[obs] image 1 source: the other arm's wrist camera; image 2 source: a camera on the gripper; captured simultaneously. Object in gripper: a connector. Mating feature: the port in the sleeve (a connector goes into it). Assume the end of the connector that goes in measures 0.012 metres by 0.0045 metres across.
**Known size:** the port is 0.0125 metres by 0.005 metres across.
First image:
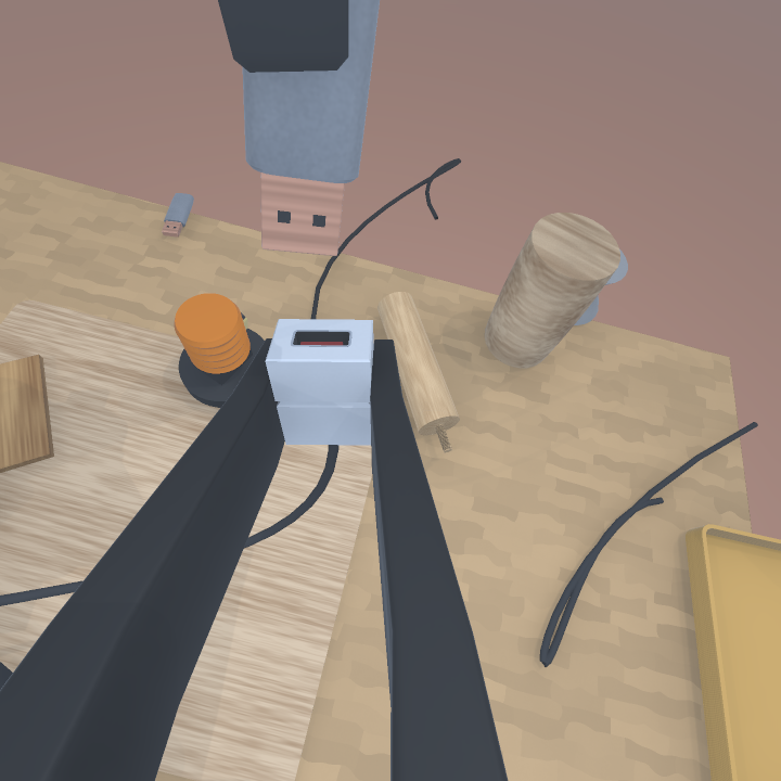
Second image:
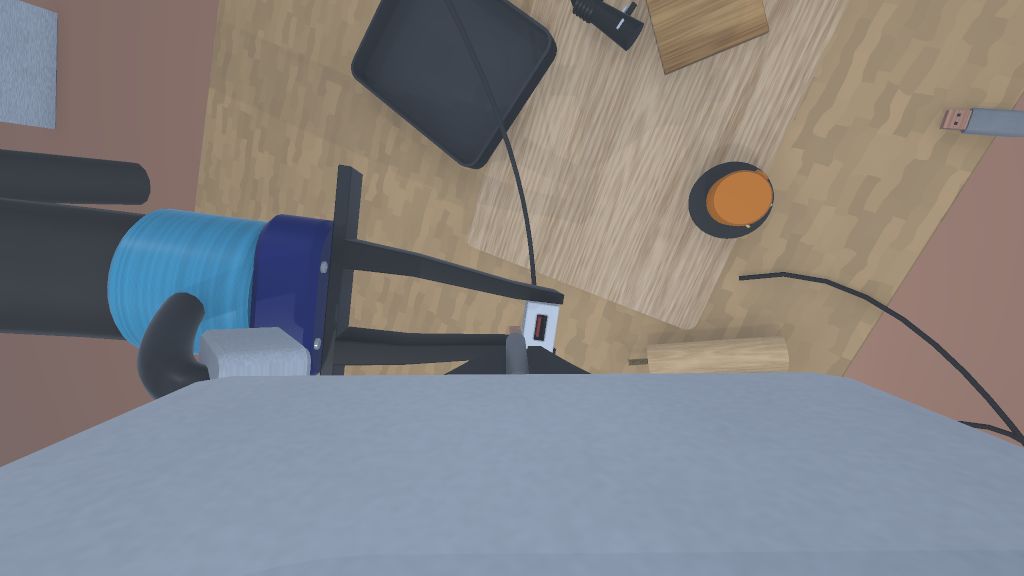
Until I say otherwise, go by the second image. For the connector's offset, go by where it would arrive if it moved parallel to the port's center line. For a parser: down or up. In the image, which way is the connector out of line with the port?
up
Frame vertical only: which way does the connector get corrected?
Toward the bottom
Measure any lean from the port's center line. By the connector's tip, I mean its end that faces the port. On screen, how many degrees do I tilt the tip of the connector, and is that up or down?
10°, down
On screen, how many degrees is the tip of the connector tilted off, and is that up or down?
10°, up
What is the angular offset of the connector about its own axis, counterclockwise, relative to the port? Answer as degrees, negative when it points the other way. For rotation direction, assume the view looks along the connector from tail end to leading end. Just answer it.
9
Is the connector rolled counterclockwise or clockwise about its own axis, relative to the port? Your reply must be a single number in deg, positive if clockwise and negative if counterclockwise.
-9
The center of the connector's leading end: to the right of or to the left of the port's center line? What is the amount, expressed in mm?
12 mm left
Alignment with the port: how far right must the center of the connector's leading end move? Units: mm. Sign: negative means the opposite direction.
12
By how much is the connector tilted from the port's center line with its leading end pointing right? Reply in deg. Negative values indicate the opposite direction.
-1
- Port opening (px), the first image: (321, 338)
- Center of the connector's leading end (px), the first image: (300, 247)
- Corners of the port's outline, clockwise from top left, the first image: (296, 331), (350, 331), (348, 345), (292, 345)
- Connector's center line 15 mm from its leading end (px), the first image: (304, 148)
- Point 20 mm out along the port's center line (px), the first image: (311, 258)
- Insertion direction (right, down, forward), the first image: [-0.01, 0.71, 0.71]
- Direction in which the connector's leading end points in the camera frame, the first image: [-0.17, 0.73, 0.66]
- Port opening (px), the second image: (540, 327)
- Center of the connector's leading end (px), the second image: (515, 339)
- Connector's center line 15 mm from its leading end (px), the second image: (515, 354)
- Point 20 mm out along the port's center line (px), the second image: (543, 336)
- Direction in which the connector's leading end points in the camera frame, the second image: [0.00, -0.28, 0.96]
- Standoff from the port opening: 29 mm
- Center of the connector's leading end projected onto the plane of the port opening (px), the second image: (515, 325)
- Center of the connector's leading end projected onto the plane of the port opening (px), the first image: (318, 374)
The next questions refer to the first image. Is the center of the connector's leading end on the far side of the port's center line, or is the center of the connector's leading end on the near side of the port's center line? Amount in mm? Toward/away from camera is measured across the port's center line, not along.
12 mm to the near side
